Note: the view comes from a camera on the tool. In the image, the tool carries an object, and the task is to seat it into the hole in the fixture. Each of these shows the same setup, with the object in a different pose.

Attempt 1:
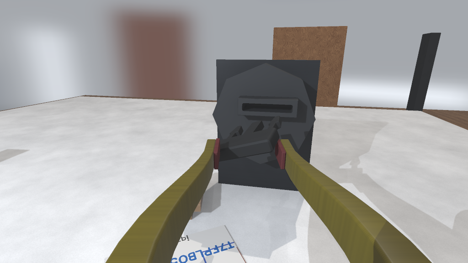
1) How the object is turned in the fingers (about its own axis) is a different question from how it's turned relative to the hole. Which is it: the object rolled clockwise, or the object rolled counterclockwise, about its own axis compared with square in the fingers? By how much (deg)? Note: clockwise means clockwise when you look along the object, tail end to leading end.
25° counterclockwise
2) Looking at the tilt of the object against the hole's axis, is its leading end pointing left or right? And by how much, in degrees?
12° right
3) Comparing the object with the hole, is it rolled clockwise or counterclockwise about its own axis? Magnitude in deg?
22° counterclockwise
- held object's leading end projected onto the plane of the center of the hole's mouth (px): (260,117)
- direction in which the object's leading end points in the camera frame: [0.38, -0.43, 0.82]

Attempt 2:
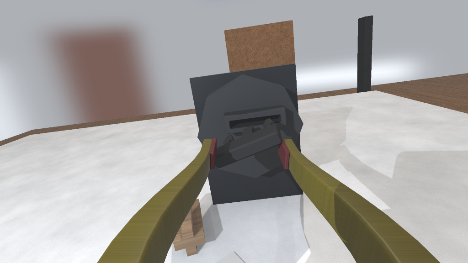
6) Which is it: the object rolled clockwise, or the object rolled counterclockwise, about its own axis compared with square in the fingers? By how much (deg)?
25° counterclockwise
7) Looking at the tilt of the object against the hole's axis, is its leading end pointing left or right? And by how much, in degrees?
5° right
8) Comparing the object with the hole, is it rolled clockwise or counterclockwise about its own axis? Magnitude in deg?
18° counterclockwise
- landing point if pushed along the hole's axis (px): (248,127)
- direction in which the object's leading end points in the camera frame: [0.10, -0.30, 0.95]

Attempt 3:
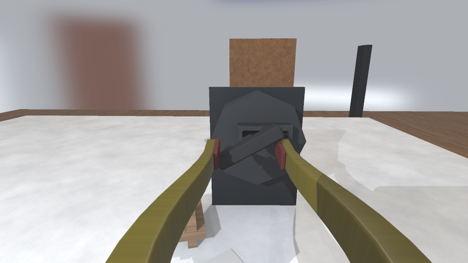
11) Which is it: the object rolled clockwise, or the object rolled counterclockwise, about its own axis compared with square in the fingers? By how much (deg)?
28° counterclockwise
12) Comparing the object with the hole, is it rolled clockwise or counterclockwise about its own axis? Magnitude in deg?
29° counterclockwise
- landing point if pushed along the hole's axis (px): (245,129)
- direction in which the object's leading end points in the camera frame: [0.01, -0.10, 0.99]

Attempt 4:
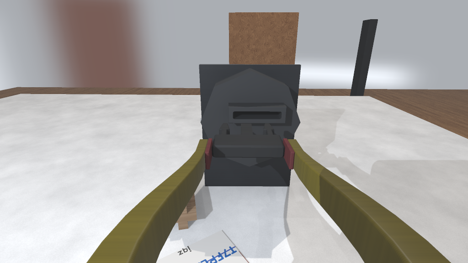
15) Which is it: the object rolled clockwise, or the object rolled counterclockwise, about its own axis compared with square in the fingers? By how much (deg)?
0°
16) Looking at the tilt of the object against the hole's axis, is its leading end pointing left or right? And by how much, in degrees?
1° right
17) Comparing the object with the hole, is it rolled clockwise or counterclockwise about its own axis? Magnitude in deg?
0°
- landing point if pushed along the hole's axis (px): (244,117)
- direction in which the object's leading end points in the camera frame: [0.02, -0.39, 0.92]
